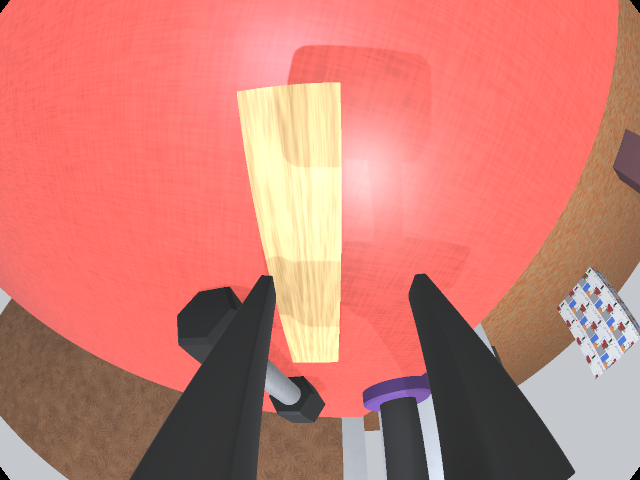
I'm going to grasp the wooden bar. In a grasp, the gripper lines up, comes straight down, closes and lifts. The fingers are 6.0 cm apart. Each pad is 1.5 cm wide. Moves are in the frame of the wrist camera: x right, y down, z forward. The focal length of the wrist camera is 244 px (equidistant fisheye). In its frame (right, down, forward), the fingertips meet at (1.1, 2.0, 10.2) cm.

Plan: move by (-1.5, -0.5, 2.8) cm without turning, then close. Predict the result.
It's held firmly, and lifts cleanly.

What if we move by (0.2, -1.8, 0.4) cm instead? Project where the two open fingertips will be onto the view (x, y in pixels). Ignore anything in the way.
(280, 243) and (413, 243)

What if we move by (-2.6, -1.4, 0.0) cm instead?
(218, 254) and (355, 254)

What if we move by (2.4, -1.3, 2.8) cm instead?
(327, 252) and (431, 251)
